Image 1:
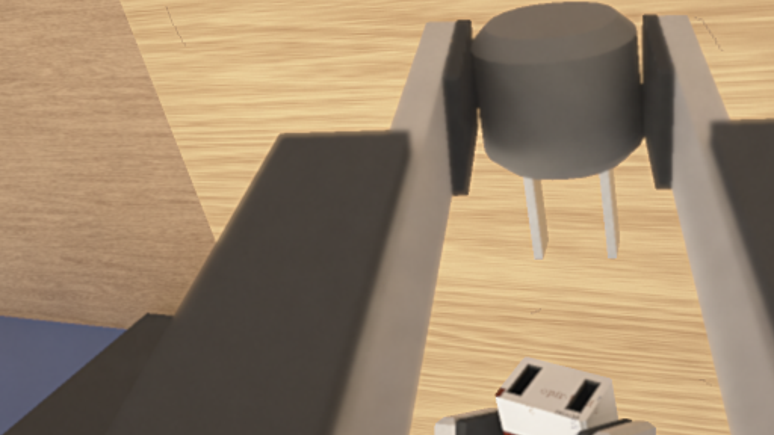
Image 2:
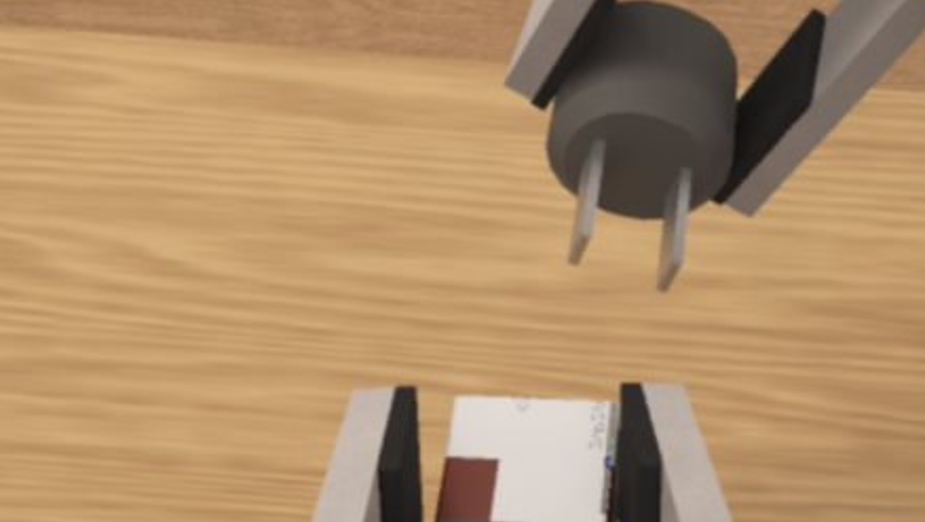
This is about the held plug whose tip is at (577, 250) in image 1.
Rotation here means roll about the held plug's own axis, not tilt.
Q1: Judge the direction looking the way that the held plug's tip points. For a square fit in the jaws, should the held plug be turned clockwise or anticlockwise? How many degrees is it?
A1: 9° anticlockwise

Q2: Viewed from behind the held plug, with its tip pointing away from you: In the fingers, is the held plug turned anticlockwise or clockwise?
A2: Clockwise
